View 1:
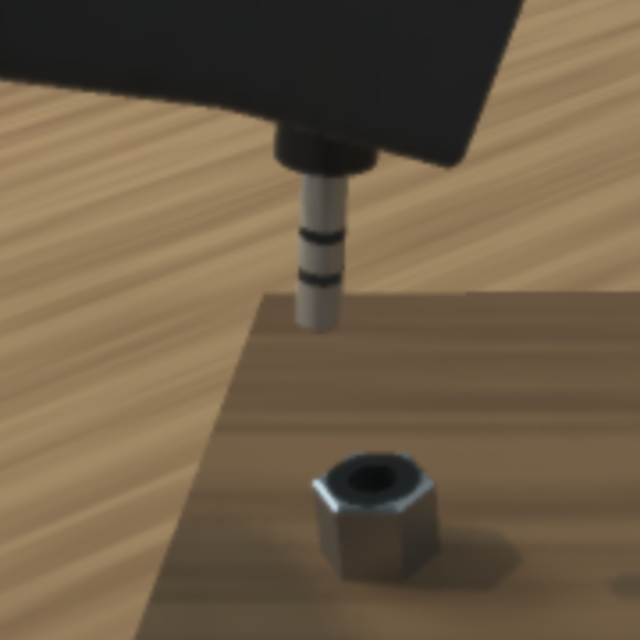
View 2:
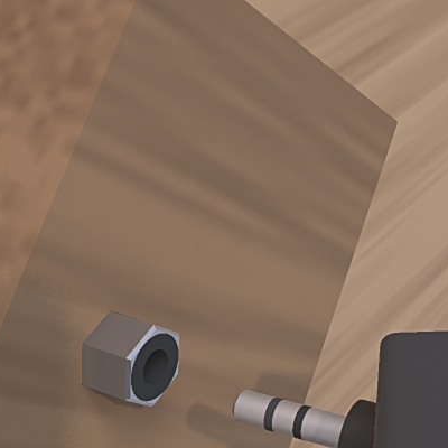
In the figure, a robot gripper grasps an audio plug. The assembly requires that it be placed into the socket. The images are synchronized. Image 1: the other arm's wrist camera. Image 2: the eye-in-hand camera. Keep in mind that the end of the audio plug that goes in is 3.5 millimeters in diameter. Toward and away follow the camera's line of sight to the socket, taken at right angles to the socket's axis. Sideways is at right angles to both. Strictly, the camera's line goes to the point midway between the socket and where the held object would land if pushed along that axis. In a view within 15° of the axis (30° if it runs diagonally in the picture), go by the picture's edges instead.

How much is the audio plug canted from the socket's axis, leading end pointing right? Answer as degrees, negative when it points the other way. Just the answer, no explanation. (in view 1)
-8
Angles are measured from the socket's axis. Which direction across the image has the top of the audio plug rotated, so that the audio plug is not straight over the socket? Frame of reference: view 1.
Right
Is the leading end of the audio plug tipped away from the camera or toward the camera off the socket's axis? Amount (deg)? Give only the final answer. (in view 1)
toward, 1°
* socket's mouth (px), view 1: (373, 479)
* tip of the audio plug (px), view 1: (318, 326)
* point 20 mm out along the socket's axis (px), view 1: (351, 261)
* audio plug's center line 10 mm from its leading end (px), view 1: (323, 207)
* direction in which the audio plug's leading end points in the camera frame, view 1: [-0.08, 0.84, 0.54]
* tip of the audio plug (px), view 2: (238, 404)
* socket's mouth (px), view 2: (155, 366)
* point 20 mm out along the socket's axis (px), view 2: (292, 413)
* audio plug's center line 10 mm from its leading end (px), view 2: (319, 426)
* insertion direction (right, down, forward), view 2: [-0.87, -0.14, 0.47]
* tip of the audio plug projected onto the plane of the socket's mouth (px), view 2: (137, 369)
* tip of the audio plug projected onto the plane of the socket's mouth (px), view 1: (336, 484)
